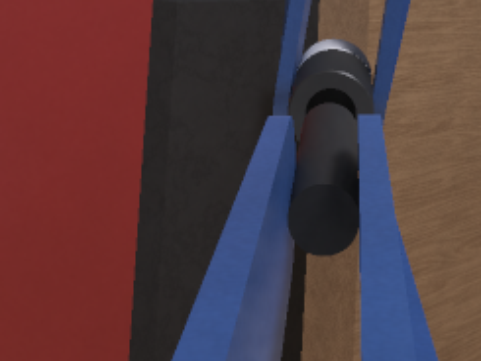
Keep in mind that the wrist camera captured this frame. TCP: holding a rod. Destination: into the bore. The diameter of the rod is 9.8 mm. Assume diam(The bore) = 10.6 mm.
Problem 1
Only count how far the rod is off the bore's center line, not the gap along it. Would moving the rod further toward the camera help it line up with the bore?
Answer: No
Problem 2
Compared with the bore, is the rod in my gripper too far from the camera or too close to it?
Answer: It's too close to the camera.
